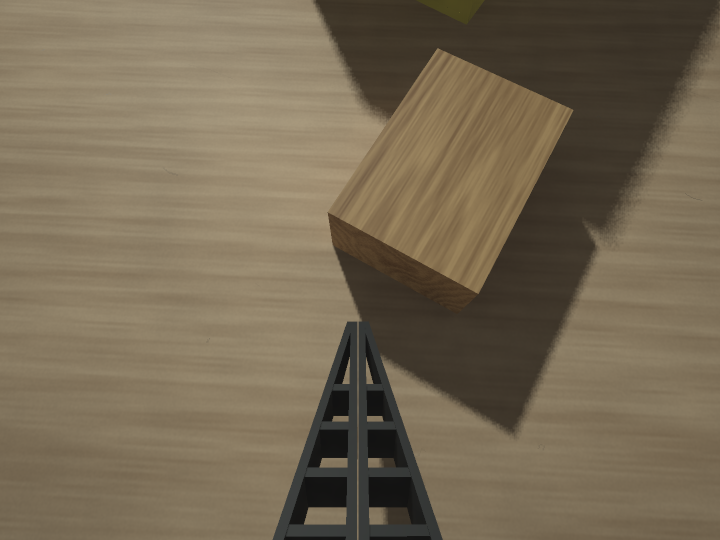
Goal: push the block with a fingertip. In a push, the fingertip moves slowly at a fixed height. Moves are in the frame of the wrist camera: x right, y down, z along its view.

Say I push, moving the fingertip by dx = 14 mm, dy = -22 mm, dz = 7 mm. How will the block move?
It slides along with almost no turn.

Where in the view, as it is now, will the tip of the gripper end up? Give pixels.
(414, 238)

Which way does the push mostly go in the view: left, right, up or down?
up

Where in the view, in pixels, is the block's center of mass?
(447, 180)
